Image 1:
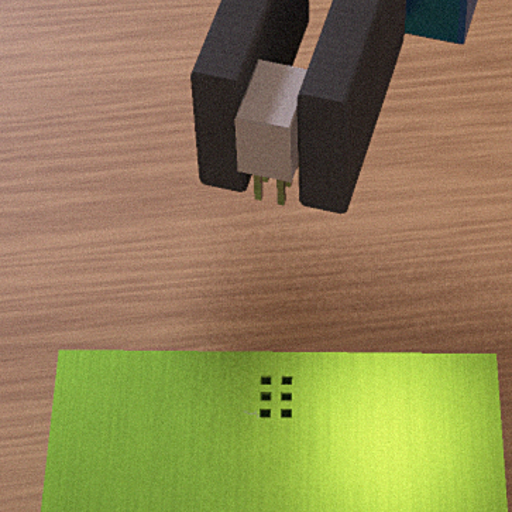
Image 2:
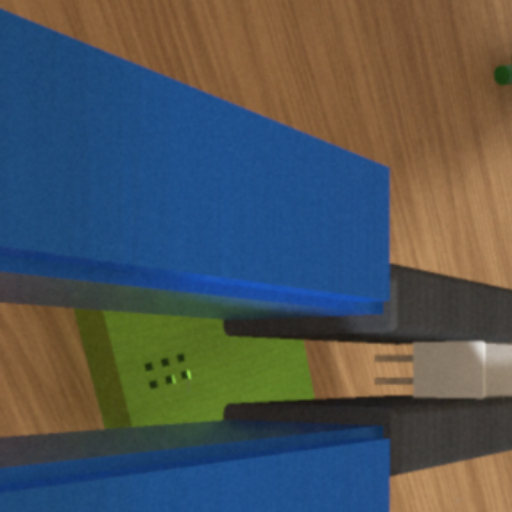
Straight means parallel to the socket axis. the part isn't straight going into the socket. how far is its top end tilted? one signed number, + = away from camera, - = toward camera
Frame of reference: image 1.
-5°

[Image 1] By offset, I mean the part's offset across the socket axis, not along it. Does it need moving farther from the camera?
Yes.

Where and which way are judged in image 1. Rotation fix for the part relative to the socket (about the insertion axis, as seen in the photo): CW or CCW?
CCW

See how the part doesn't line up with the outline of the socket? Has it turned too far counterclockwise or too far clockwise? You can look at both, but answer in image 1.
clockwise
